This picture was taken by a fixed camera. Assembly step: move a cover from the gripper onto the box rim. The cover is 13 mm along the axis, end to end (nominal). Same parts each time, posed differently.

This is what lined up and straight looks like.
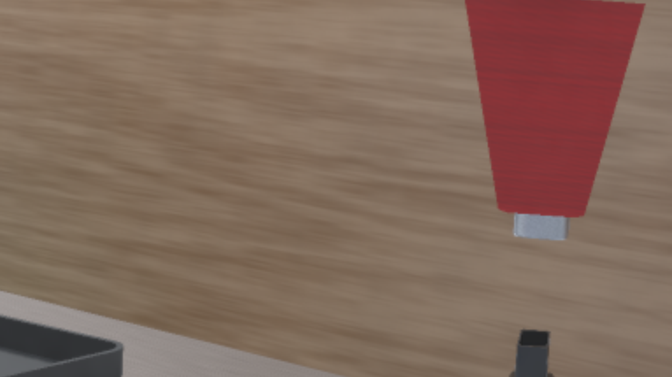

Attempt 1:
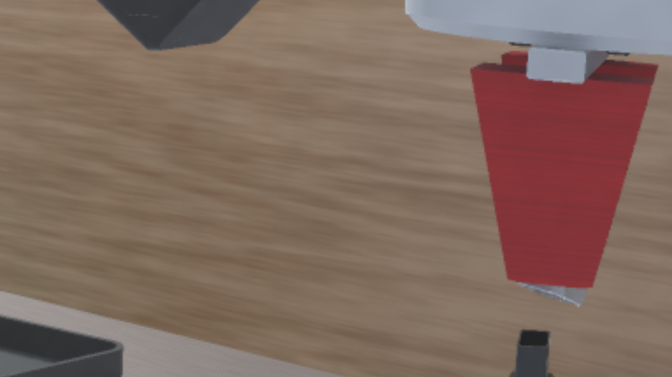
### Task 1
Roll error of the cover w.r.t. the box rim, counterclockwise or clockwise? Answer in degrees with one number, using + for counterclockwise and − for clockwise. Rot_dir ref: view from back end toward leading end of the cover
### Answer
-16
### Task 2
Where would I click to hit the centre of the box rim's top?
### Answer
[534, 338]
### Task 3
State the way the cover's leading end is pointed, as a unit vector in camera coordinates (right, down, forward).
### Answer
[-0.30, 0.95, -0.13]

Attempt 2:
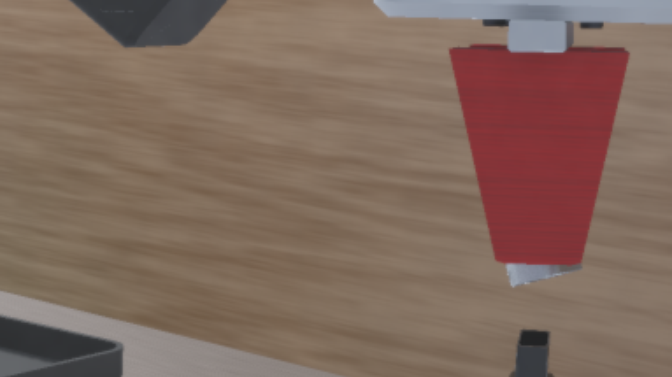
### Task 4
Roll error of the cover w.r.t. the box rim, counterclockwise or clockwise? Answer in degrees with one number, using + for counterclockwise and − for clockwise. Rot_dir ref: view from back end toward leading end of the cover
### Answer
-16
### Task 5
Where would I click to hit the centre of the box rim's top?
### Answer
[534, 338]
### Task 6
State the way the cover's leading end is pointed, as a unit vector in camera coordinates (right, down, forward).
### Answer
[0.25, 0.97, -0.06]

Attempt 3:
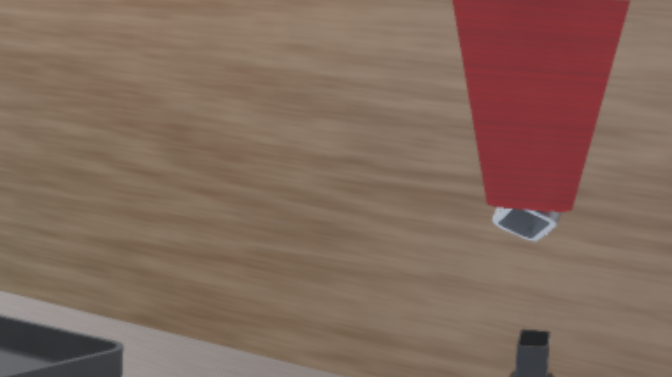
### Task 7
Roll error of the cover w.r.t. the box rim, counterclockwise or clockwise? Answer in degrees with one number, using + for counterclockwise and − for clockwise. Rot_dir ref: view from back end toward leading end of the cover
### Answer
+12
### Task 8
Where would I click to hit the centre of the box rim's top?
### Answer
[534, 338]
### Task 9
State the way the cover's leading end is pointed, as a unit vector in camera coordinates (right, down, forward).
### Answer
[-0.34, 0.88, -0.34]

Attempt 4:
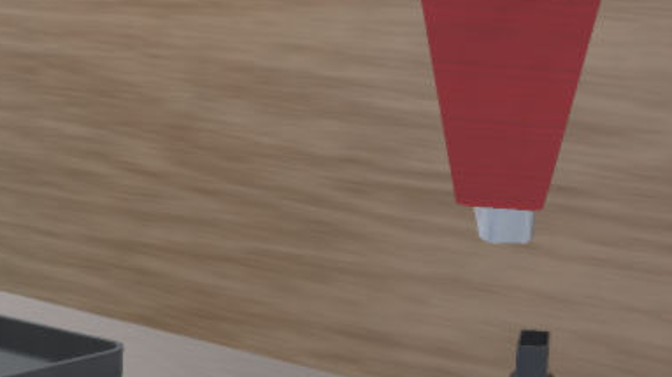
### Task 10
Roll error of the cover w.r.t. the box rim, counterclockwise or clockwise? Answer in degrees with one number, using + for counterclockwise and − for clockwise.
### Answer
+10
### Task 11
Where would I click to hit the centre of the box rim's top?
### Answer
[534, 338]
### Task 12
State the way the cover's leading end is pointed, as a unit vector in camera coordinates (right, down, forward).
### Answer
[-0.08, 0.92, 0.38]

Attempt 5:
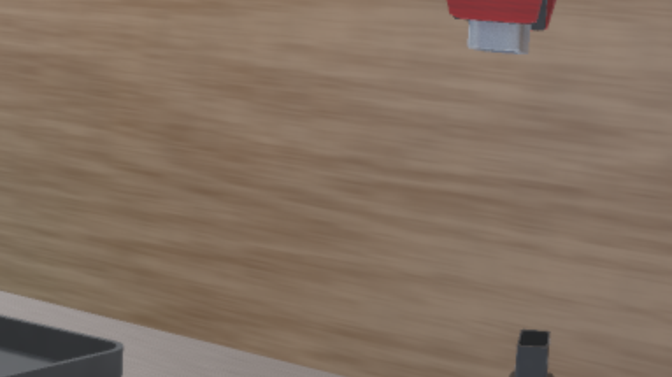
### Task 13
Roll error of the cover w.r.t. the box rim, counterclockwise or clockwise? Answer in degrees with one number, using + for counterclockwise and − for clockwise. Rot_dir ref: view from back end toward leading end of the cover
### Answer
-3
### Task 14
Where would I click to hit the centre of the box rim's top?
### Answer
[534, 338]
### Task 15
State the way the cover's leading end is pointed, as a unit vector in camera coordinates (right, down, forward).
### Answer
[-0.08, 1.00, 0.06]

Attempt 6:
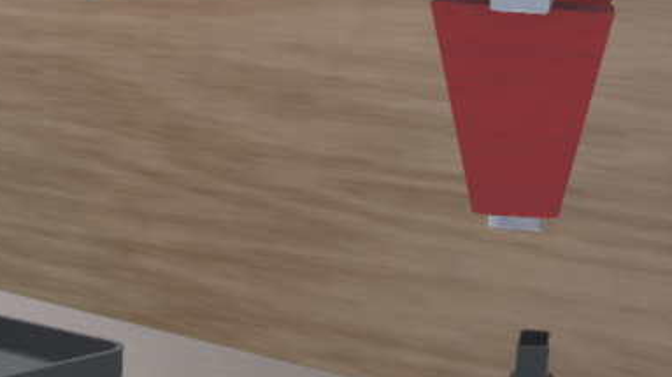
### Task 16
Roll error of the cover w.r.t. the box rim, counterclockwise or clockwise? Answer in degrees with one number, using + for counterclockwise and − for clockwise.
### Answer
0
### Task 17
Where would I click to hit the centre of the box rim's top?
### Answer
[534, 338]
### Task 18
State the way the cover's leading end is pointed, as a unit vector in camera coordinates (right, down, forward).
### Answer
[-0.09, 1.00, 0.02]

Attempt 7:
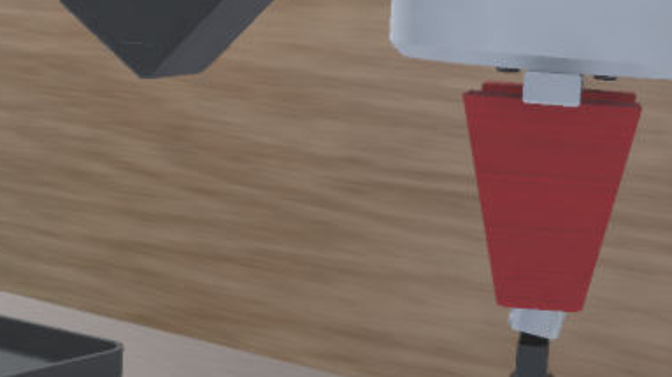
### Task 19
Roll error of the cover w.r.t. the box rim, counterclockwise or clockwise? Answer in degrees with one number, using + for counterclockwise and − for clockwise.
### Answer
0
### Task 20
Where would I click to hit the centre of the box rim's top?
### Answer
[534, 338]
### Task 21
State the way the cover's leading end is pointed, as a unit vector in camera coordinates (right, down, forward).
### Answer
[-0.28, 0.93, 0.23]
